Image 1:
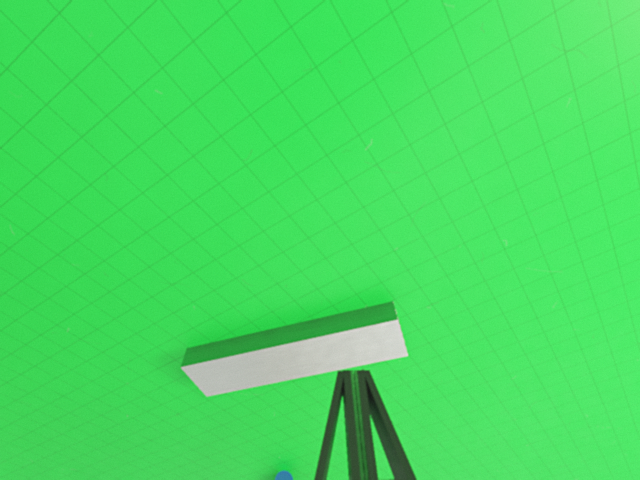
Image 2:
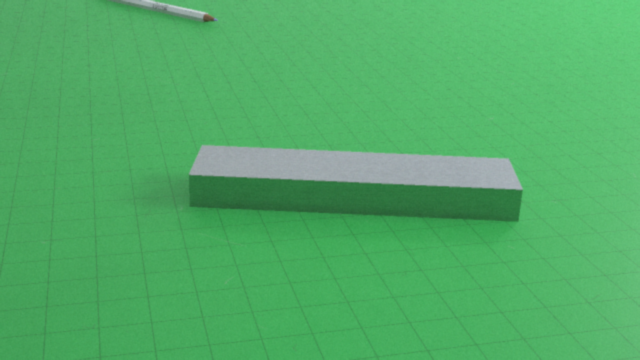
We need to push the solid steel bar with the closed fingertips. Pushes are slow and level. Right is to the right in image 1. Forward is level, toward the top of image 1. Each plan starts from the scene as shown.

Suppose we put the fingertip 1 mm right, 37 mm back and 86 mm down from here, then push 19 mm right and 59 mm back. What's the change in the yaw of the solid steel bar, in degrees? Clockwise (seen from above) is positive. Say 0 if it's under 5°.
19

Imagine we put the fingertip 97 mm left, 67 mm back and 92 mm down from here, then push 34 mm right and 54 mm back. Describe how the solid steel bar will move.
It slides, and turns counterclockwise by about 20° (seen from above).

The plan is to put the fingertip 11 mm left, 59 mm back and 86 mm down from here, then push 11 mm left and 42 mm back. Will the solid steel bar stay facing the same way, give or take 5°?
No
